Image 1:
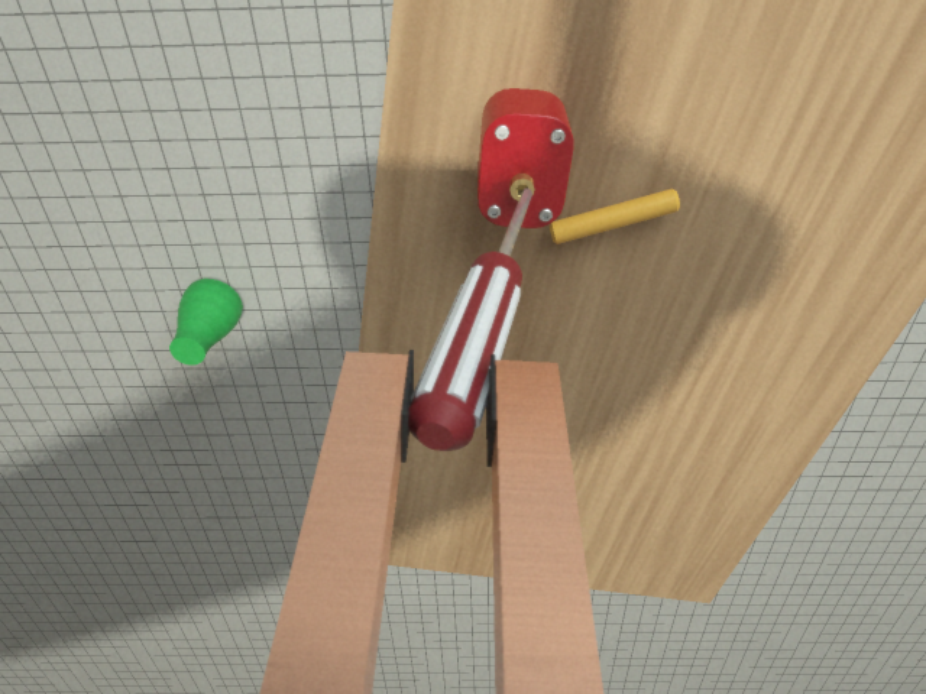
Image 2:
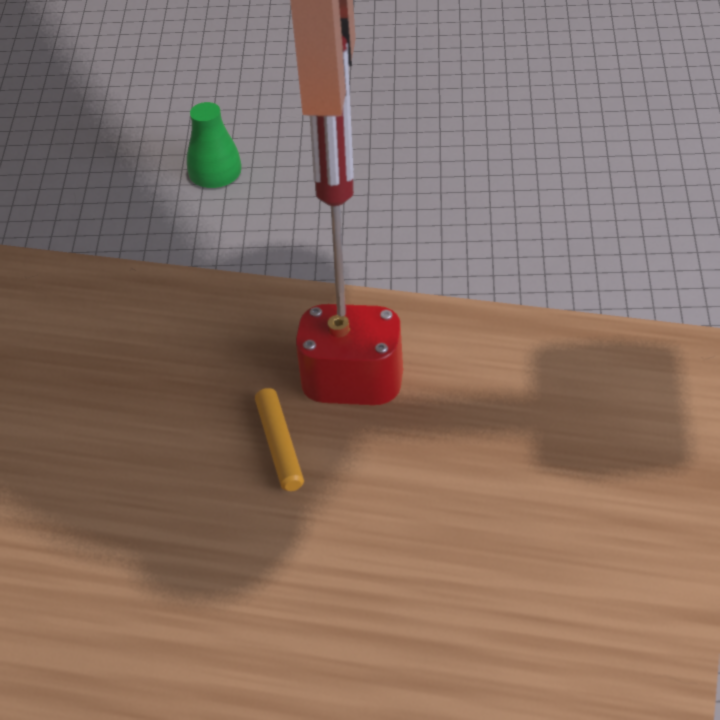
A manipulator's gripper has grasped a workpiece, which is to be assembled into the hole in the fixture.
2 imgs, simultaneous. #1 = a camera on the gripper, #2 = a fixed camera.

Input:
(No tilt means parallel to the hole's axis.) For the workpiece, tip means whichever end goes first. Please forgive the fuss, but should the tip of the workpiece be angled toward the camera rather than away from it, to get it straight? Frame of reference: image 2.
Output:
No

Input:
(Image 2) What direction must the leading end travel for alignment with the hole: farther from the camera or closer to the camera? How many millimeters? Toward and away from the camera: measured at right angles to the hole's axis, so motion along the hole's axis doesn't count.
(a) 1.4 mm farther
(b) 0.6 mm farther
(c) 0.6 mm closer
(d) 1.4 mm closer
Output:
a

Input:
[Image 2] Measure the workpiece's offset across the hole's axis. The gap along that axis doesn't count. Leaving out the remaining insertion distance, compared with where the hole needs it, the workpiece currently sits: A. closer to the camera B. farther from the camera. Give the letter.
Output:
A

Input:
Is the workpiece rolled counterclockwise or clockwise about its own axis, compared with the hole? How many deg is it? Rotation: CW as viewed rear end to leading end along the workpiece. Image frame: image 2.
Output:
Can't tell exactly from this view: probably between 26° clockwise and 7° counterclockwise. I'd look again from closer, or from another side.

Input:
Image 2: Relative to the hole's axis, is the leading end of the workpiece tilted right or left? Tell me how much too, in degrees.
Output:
left, 2°

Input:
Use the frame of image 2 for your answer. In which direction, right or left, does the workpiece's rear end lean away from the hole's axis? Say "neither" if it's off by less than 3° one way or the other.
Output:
neither
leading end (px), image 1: (527, 192)
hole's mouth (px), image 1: (522, 190)
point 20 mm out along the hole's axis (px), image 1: (525, 220)
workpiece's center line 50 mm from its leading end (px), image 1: (495, 278)
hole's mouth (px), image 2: (338, 322)
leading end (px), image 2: (341, 314)
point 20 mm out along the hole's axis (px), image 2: (334, 281)
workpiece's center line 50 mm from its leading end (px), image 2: (334, 189)
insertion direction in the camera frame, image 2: [0.06, 0.68, 0.73]
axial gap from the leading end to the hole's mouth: 5.2 mm
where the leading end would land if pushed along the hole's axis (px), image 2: (342, 324)
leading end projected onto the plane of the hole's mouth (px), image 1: (526, 185)

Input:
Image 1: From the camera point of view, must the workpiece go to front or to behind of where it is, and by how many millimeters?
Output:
To behind, 1.4 mm

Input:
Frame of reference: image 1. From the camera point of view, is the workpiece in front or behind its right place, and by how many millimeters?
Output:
In front, 1.4 mm
